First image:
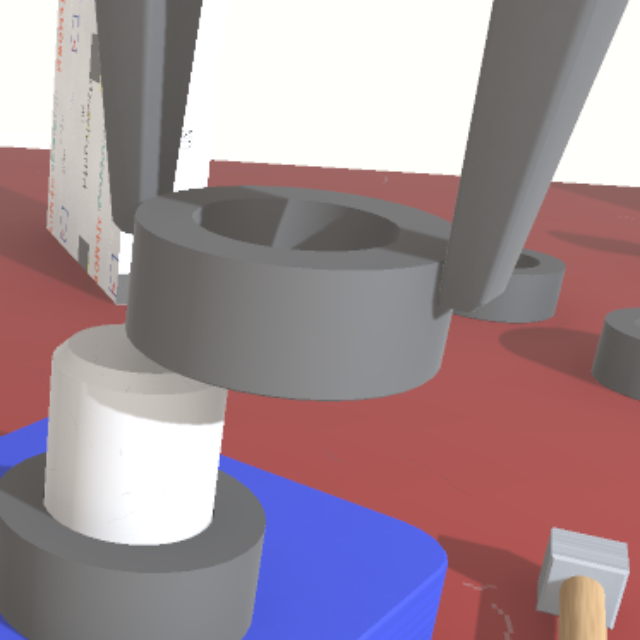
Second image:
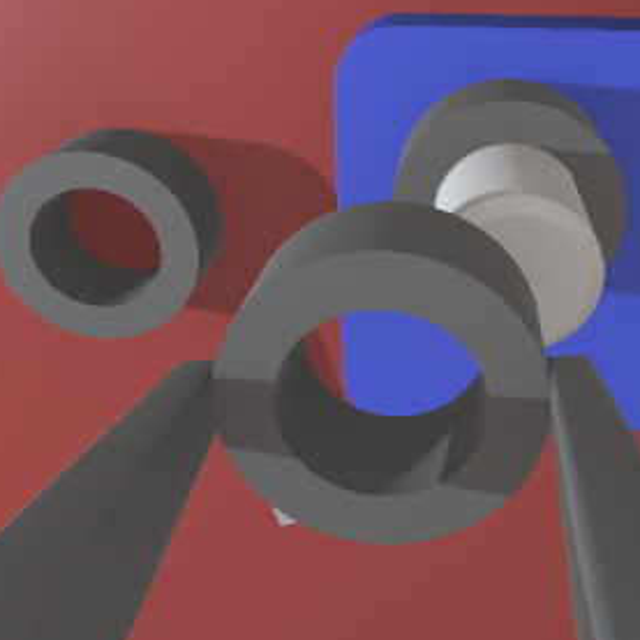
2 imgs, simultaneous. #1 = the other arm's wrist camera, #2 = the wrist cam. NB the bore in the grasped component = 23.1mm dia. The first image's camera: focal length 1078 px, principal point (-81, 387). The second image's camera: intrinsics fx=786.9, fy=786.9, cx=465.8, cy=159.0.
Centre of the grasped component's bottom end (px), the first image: (277, 339)
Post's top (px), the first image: (141, 347)
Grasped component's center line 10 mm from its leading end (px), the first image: (288, 260)
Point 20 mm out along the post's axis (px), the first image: (154, 192)
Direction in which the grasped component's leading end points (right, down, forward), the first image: [-0.01, 0.91, 0.41]
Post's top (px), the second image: (518, 283)
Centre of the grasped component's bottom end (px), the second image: (394, 336)
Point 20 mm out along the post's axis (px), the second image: (531, 374)
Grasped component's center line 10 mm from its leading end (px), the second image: (385, 382)
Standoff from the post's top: 4 mm
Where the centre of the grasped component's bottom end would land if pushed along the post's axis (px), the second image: (397, 321)
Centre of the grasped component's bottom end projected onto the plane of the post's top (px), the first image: (273, 368)
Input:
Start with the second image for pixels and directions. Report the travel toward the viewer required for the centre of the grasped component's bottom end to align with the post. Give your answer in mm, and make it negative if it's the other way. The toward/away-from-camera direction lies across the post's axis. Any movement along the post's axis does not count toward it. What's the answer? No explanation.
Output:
+6
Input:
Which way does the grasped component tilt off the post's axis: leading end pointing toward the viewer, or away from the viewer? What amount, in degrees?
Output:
Away, 1 degree
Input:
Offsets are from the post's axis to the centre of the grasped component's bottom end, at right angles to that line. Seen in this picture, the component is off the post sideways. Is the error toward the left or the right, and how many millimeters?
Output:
Toward the left, 15 mm
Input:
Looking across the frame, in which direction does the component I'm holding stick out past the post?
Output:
To the left.
